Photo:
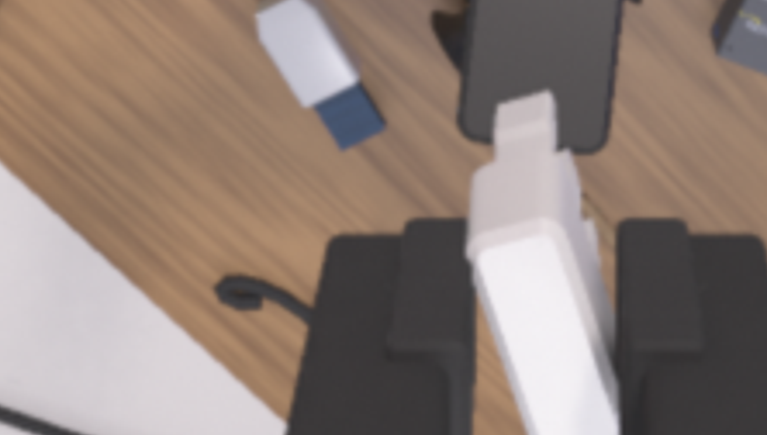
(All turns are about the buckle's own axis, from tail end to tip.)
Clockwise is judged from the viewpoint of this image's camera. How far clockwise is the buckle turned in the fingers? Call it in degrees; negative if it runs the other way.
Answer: -17

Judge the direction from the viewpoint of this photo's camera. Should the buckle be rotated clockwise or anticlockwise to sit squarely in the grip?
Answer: Clockwise
